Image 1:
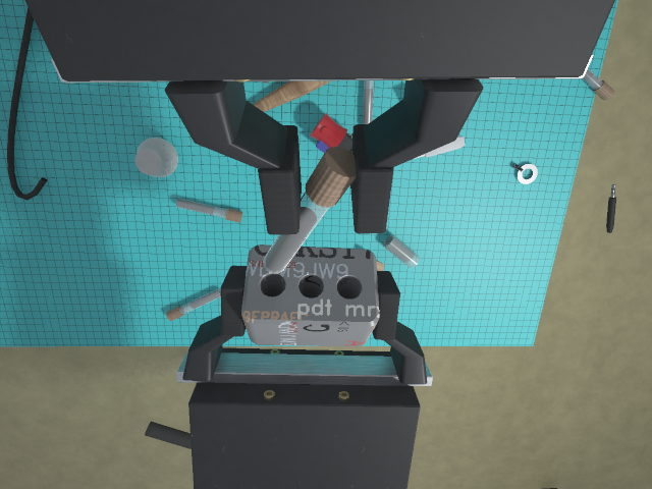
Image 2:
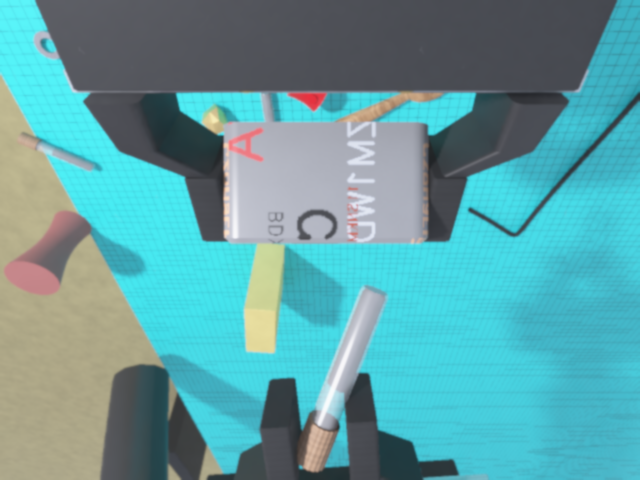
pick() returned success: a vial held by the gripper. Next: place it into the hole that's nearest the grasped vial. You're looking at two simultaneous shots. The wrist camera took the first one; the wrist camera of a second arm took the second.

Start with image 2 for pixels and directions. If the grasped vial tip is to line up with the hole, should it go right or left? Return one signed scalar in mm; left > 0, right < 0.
-1.1
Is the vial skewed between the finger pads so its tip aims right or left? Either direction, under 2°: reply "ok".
Right
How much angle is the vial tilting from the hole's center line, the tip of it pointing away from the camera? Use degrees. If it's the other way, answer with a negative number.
-2
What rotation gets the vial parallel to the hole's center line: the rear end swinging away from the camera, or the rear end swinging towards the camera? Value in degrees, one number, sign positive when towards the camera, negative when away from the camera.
2
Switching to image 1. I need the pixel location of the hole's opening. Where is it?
(272, 284)
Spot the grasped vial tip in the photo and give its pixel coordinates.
(273, 264)
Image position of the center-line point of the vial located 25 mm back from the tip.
(296, 231)
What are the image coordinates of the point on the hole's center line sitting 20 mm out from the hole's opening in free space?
(270, 263)
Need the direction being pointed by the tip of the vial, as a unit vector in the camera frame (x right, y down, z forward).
[-0.42, 0.52, 0.74]
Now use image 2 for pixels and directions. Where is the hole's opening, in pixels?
(379, 240)
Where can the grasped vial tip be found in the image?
(375, 290)
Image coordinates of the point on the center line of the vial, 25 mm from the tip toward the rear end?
(348, 360)
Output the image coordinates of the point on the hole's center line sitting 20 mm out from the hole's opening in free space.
(379, 304)
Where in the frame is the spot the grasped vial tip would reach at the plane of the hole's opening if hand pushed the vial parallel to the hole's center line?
(375, 240)
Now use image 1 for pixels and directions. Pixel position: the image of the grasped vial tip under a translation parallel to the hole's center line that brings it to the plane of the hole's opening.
(275, 280)
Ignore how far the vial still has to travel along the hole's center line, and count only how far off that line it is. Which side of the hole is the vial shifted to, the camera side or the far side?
The far side, 1.6 mm.
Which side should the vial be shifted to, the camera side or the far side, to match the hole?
The camera side, 1.6 mm.
